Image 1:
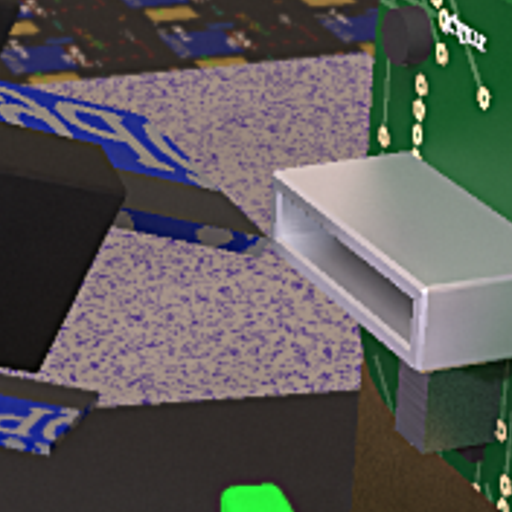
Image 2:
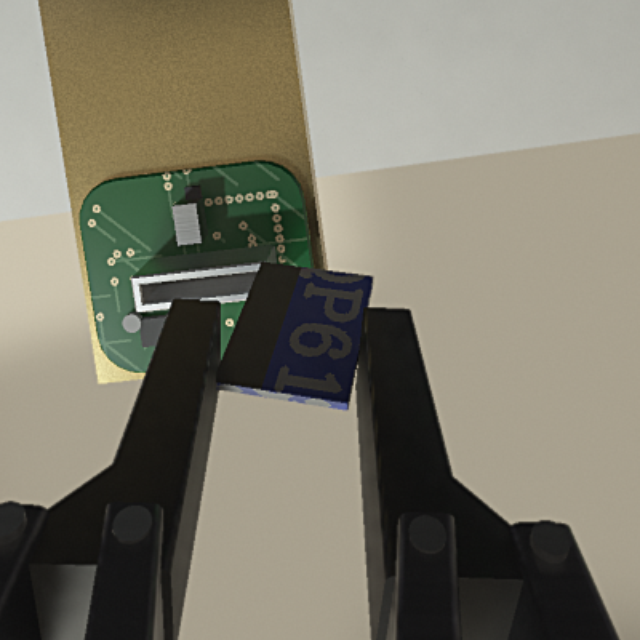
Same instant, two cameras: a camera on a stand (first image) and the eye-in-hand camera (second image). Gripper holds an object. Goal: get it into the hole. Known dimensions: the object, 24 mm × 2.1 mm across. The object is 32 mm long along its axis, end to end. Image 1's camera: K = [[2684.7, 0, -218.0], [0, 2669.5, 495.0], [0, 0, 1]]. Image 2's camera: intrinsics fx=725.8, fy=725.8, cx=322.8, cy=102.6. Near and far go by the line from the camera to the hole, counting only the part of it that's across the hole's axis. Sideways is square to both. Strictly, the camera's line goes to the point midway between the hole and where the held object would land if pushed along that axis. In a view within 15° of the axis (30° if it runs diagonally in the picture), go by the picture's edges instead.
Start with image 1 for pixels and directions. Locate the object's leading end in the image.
(202, 184)

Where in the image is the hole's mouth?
(340, 267)

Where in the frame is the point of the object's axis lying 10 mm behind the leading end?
(123, 167)

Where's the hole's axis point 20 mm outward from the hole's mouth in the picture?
(129, 299)

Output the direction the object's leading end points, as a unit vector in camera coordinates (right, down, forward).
[0.83, 0.10, 0.55]

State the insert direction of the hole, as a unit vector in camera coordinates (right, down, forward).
[0.96, -0.16, 0.22]

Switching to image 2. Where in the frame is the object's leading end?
(317, 271)

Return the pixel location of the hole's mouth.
(200, 287)

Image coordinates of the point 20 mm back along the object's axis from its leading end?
(295, 343)

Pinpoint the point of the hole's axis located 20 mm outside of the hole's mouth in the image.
(176, 322)

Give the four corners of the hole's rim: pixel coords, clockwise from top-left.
(140, 284), (258, 271), (261, 290), (143, 303)

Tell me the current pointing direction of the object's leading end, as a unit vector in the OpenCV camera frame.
[0.20, -0.47, 0.86]

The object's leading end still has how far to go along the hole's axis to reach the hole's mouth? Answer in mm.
2.0 mm

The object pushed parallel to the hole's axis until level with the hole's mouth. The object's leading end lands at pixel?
(317, 269)

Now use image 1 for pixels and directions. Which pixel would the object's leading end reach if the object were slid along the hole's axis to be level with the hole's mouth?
(221, 181)

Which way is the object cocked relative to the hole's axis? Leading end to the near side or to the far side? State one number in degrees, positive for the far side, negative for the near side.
20.5

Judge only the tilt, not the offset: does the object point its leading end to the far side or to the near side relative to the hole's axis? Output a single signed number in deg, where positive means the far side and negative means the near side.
20.5

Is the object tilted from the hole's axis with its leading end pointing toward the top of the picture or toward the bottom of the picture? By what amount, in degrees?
Down, 15.3 degrees

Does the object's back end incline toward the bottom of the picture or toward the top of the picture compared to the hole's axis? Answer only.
Up

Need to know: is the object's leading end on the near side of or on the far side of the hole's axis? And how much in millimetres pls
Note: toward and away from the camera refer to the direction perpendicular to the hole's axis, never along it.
Far side, 23.8 mm

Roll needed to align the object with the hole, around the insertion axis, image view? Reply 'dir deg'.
ccw 10.0

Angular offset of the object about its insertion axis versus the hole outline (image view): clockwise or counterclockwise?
clockwise

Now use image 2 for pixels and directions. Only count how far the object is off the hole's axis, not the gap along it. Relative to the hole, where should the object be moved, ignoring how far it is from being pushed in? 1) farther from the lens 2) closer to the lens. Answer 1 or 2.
1

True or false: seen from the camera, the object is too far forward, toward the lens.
True
